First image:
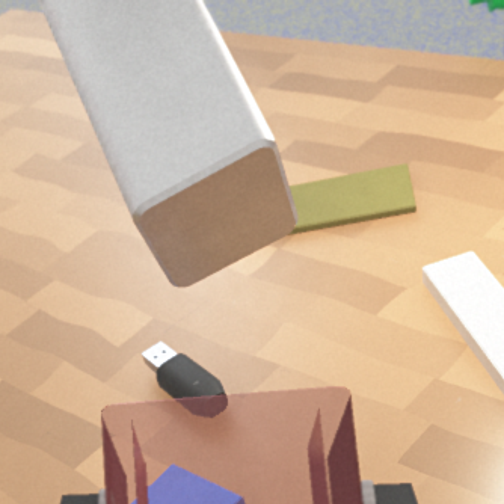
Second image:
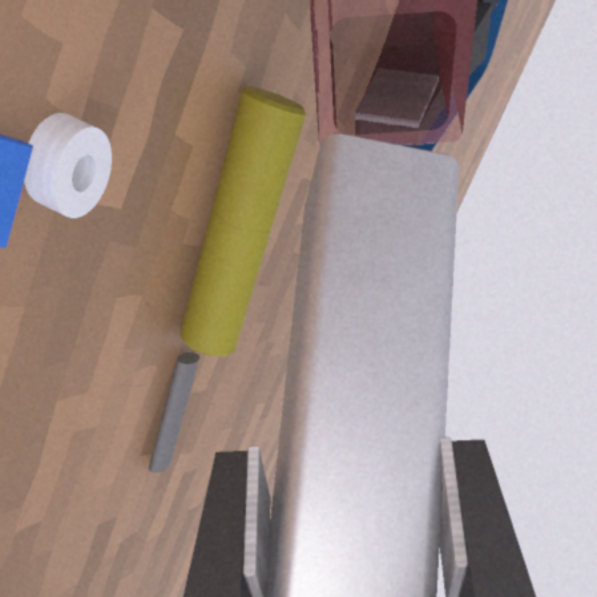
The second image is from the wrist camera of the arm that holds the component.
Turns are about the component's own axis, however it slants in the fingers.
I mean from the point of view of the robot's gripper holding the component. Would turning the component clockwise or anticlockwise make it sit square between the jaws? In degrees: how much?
Anticlockwise, 13°

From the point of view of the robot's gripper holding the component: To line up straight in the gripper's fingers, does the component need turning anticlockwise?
Yes
